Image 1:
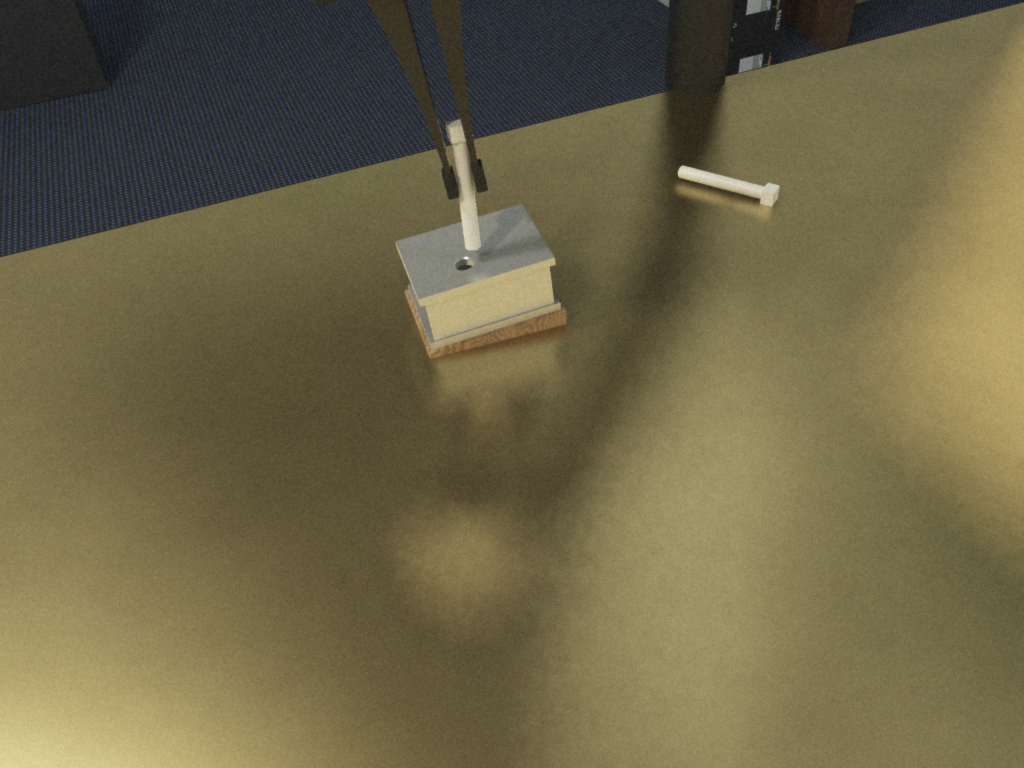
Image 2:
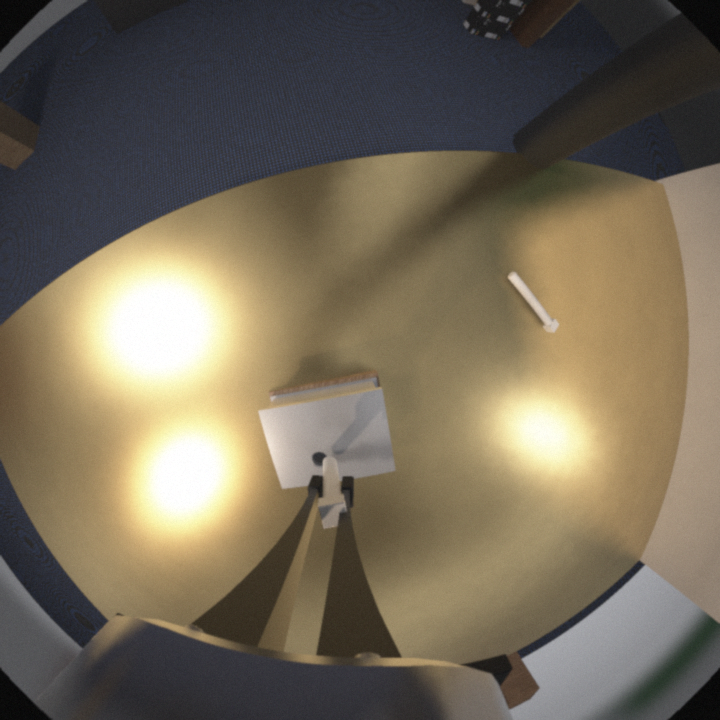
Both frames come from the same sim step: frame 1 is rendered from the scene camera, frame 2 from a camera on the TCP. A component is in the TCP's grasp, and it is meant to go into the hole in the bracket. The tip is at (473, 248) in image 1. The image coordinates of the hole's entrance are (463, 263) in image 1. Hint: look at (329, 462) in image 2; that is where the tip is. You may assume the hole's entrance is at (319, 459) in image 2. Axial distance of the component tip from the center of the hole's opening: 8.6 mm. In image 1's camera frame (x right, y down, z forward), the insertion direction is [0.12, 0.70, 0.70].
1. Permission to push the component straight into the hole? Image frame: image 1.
Not yet. Swing the component's tail end 4° left and 10° to the near side, pivoting on its tip. Move the component 7.8 mm left and 2.3 mm to the near side. Then slide it straight in.
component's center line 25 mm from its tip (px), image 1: (468, 211)
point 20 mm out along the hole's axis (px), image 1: (458, 238)
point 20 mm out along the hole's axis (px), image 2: (317, 473)
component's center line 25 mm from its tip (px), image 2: (330, 474)
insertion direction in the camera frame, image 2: [-0.06, -0.15, 0.99]
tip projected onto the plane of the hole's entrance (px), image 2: (330, 456)
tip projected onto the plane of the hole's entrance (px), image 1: (475, 259)
